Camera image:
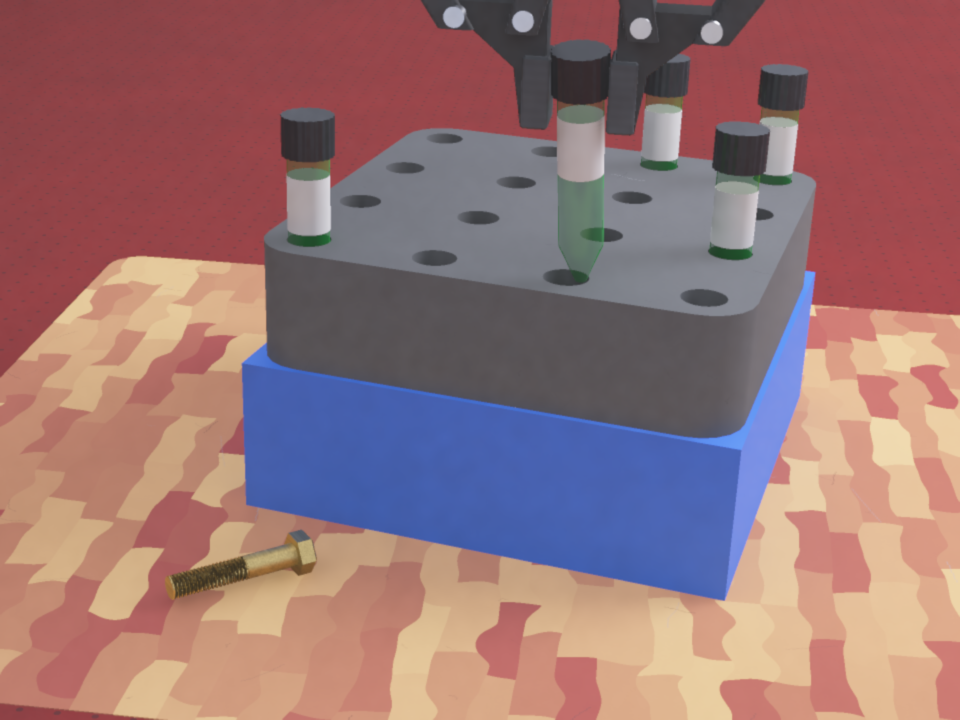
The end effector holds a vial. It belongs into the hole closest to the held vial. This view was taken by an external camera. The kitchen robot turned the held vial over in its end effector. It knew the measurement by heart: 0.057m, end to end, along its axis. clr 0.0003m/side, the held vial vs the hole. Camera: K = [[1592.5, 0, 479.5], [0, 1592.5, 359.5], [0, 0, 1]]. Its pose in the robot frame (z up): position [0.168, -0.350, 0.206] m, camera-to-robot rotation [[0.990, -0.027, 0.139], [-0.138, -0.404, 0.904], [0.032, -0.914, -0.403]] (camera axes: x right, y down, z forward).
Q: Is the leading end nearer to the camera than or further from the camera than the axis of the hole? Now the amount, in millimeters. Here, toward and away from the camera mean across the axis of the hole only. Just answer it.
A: 2 mm nearer
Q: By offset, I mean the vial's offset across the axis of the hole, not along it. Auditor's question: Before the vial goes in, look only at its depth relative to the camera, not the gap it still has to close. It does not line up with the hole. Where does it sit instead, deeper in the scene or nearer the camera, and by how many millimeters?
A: Nearer the camera, 2 mm
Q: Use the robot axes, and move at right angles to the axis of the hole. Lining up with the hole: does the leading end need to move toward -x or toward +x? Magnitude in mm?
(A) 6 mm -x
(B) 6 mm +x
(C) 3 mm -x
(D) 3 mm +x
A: C
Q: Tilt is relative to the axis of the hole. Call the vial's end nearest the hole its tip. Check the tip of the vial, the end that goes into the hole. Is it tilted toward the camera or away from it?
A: Away from it
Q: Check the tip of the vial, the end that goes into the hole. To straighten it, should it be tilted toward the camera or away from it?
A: Toward the camera
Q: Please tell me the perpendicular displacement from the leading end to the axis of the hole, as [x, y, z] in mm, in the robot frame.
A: [-3.0, 2.8, 0.0]
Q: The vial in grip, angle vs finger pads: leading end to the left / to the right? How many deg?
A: 3° right
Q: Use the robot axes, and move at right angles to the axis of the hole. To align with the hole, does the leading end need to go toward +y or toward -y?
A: +y
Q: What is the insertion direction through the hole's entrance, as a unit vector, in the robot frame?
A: [0.00, 0.00, -1.00]
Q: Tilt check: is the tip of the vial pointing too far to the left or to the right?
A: right
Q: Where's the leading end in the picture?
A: (580, 279)
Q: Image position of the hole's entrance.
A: (566, 277)
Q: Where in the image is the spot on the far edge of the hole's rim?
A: (566, 269)
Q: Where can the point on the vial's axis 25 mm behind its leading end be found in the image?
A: (580, 184)
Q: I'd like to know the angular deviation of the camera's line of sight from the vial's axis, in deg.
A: 61
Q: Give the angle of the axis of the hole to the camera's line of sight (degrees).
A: 69
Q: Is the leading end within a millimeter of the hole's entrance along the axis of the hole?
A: Yes
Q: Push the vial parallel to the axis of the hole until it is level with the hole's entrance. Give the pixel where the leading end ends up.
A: (580, 281)
